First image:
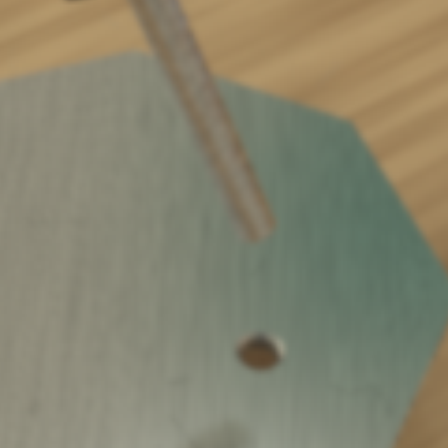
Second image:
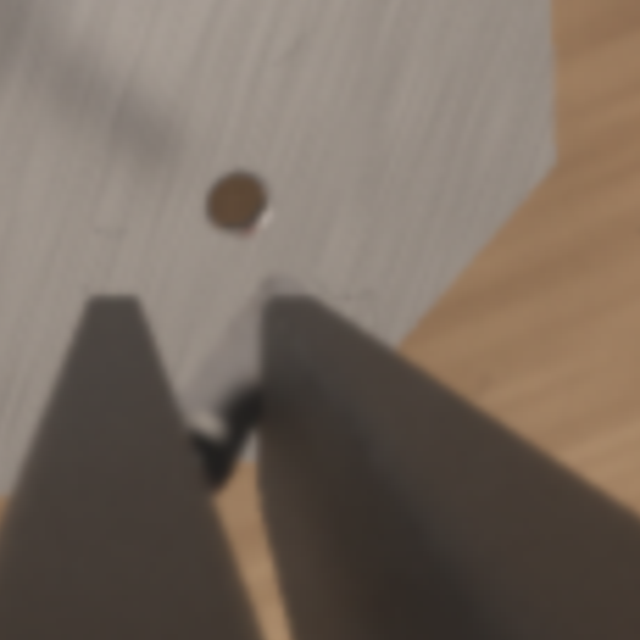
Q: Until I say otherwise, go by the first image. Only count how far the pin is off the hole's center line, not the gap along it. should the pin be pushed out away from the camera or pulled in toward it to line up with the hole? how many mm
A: pushed out away from the camera, 1.5 mm
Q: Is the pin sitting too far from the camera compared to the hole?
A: No
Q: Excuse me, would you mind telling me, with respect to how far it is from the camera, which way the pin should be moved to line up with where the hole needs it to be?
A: Farther from the camera
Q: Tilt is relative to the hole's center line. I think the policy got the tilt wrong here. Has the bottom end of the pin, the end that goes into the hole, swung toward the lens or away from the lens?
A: toward
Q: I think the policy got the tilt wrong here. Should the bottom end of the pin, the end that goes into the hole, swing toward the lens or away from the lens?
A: away
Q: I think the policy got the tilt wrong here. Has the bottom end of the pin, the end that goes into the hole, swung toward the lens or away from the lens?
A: toward
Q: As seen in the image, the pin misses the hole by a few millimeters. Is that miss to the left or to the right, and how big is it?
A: To the left, 2.0 mm
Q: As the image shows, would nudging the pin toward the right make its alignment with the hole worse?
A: No
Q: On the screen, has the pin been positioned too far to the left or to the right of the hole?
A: It has been positioned too far to the left.
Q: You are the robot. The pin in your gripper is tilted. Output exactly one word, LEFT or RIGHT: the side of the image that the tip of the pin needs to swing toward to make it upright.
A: LEFT
